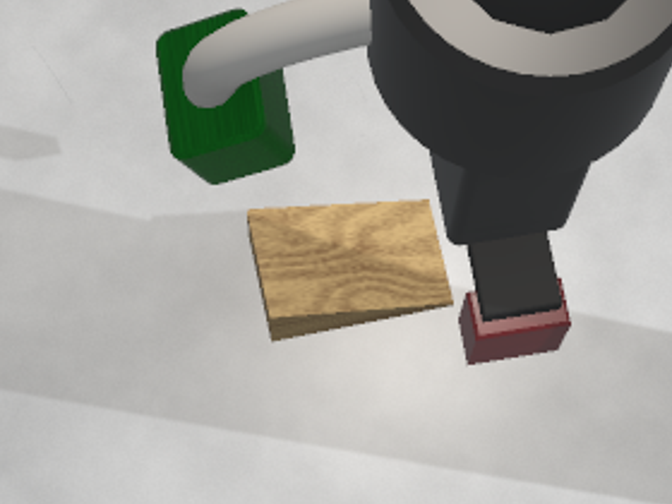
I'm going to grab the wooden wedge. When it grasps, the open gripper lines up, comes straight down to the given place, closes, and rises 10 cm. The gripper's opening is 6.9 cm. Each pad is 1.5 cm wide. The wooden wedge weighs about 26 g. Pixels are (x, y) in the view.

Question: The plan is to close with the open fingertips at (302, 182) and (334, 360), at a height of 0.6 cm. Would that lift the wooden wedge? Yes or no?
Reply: Yes
